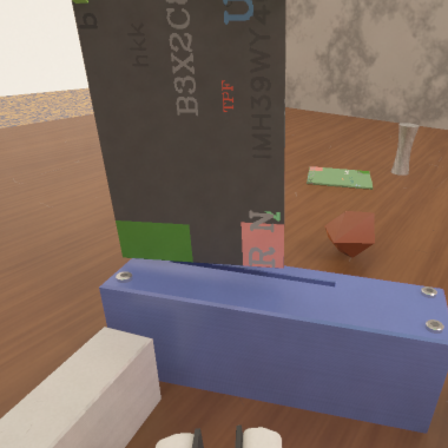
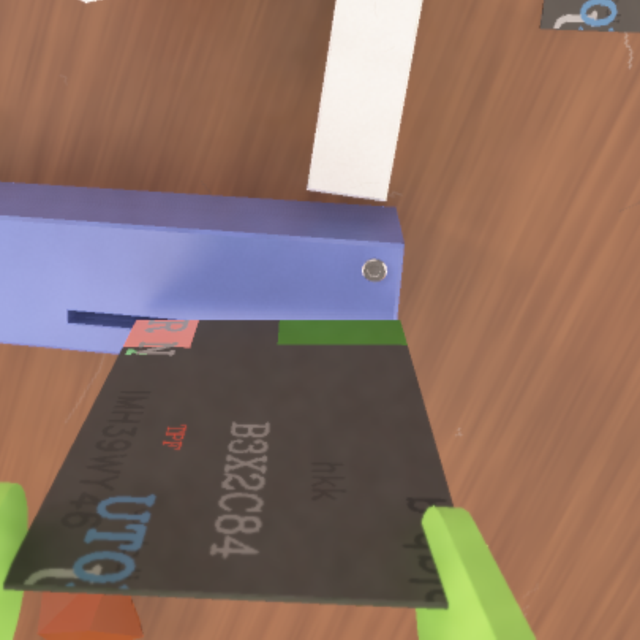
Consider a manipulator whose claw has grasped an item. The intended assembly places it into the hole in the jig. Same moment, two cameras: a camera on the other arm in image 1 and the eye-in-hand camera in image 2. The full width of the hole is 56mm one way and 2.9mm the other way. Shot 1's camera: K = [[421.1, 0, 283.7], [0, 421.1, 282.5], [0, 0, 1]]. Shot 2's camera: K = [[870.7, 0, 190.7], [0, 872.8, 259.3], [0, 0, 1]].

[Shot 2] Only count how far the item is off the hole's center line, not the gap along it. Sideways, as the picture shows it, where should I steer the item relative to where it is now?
Further left

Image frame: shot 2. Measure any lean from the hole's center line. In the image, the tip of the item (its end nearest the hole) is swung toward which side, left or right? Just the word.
left

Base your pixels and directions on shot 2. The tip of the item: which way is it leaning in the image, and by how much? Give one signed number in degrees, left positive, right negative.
3°

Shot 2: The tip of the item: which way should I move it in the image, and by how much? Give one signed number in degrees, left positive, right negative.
-3°

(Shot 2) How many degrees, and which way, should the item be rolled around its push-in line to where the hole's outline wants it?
4° clockwise.

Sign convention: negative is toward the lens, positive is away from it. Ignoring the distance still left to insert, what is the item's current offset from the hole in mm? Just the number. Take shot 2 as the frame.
-8.5

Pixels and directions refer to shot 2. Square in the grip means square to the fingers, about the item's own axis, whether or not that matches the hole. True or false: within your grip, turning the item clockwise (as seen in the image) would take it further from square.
False

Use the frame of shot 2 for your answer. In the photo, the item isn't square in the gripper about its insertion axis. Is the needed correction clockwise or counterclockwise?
Clockwise
